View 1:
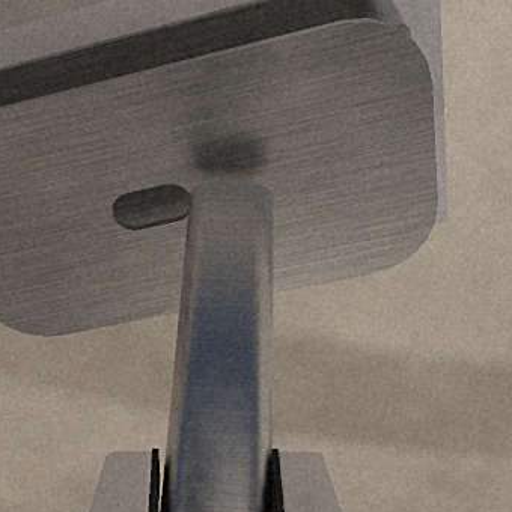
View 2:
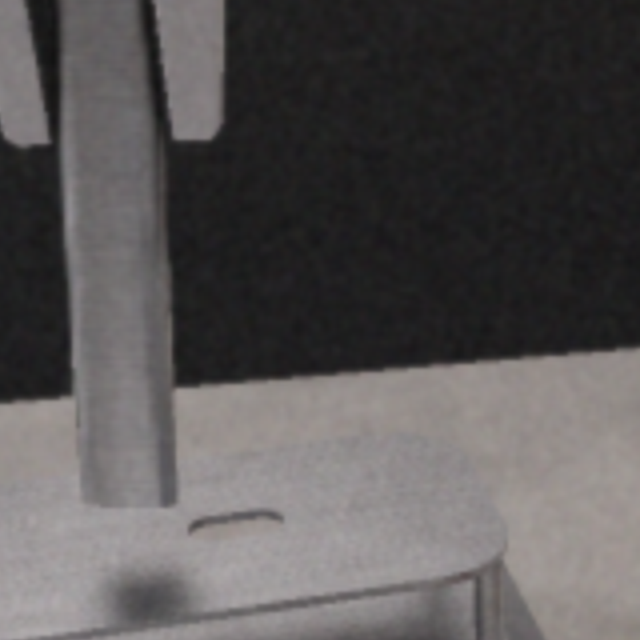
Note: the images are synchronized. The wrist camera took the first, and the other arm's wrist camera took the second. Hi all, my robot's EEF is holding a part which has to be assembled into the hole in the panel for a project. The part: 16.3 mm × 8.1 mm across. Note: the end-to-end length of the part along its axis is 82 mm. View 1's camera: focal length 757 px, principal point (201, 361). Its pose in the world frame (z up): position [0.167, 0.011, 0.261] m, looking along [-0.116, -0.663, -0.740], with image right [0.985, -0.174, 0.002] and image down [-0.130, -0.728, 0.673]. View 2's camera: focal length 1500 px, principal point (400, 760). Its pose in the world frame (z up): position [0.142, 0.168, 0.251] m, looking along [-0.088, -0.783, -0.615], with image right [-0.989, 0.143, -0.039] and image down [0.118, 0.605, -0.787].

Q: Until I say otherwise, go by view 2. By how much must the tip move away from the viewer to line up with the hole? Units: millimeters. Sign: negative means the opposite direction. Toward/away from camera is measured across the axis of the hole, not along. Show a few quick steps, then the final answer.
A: View 2: tip at (130, 501), hole at (235, 525)
View 1: tip at (231, 199), hole at (152, 207)
Let g be the gap along the axis, d the offset away from view 2's camera, and s the offset to the right in view 2
s ≈ -17.4 mm
In view 2 it looks 5.8 mm out along the axis: 0.88 g + 0.48 d + 0.02 s = 5.8
In view 1 it looks -3.2 mm out along the axis: 0.52 g + 0.81 d + 0.28 s = -3.2
Solving: g = 9.0 mm, d = -3.7 mm
So: 3.7
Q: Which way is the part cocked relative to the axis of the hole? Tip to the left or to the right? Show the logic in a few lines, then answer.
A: Tip at (130, 501)
50 mm back along its center line: (113, 187)
If it were straight, that would be at (79, 201)
The difference has a component of 34.1 px to the right
At about 6.64 px/mm, that's 34.1 / 6.64 = 5.1 mm
Its tail end leans asin(5.1 / 50) = 6° that way, so its tip points to the left
So: Left
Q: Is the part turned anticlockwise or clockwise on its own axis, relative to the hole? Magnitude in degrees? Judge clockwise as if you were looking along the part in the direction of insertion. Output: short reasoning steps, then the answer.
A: Across its tip, its midline runs from (83, 499) to (177, 502)
Matched to the hole, that would run from (81, 502) to (177, 499)
So it's rolled about 14° clockwise
So: Clockwise, 14 deg
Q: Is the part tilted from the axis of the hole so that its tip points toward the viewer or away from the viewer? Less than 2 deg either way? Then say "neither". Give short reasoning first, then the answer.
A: If it were straight, the part would be seen about 63° from end-on
It's seen about 74° from end-on
Its tail end leans 74 - 63 = 11° away from the viewer, so its tip points toward the viewer
So: Toward
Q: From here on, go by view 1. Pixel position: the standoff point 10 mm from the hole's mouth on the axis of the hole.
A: (149, 233)
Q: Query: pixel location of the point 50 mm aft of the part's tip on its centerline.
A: (220, 419)
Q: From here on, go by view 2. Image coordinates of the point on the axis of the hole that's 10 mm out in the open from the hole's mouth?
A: (229, 473)
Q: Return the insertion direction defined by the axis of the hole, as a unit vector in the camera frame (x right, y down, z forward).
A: [0.04, 0.79, 0.62]
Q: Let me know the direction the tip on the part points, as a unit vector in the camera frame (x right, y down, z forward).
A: [-0.03, 0.90, 0.43]
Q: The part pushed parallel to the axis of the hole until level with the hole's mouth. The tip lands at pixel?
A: (137, 547)
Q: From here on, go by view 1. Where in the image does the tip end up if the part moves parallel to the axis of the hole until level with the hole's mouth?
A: (230, 176)
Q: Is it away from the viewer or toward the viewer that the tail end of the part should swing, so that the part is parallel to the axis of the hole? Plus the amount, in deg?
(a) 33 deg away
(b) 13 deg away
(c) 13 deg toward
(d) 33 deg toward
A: c
